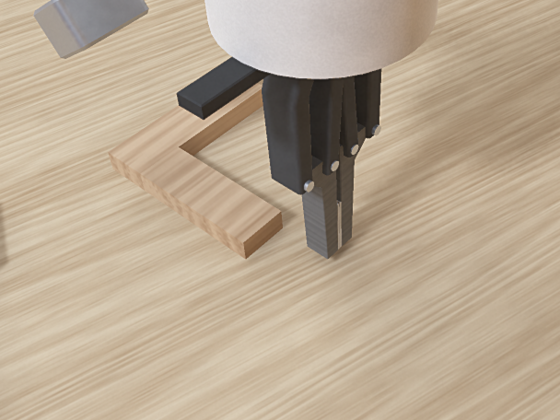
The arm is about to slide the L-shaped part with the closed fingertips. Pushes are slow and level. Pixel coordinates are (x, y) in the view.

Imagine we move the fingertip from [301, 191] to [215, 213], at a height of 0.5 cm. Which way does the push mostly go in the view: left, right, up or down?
left

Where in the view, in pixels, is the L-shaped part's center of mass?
[199, 157]

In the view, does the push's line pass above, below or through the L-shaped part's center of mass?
Below it

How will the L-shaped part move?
It slides, and turns clockwise by about 20° (seen from above).
